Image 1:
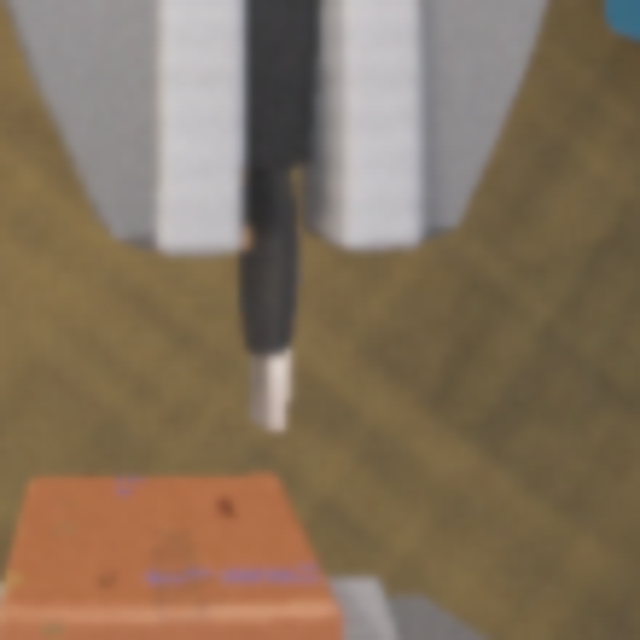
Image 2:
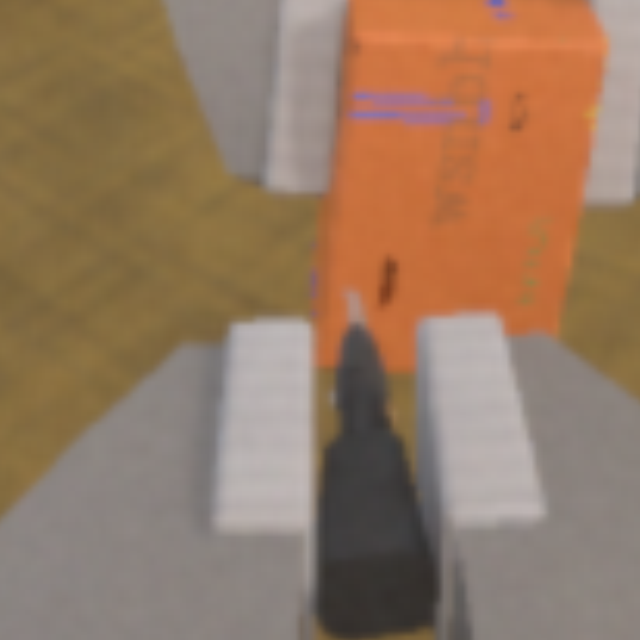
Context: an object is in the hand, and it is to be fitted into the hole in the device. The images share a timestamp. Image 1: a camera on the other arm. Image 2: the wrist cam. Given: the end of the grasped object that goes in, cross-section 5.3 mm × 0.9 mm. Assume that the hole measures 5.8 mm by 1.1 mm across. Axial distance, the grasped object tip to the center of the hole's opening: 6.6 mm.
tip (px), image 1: (265, 424)
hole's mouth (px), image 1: (224, 506)
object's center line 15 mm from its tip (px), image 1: (267, 221)
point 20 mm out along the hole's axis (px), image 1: (225, 242)
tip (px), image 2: (358, 313)
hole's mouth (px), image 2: (388, 282)
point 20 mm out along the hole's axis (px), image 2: (403, 431)
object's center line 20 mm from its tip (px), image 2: (368, 470)
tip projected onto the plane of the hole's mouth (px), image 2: (355, 269)
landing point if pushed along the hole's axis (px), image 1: (264, 509)

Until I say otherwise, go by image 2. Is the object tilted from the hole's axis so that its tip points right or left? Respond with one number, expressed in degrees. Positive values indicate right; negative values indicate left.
0

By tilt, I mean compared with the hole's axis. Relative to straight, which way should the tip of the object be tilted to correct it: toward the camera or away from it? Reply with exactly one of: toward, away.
toward

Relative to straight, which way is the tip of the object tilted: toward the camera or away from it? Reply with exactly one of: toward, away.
away

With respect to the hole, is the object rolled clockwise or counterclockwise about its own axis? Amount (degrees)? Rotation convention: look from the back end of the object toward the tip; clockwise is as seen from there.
Unclear from this view: somewhere between 0° and 28° counterclockwise. I'd look again from closer, or from another side.

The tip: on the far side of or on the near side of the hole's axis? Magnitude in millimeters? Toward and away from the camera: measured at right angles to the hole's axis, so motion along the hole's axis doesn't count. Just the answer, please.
1.6 mm to the near side
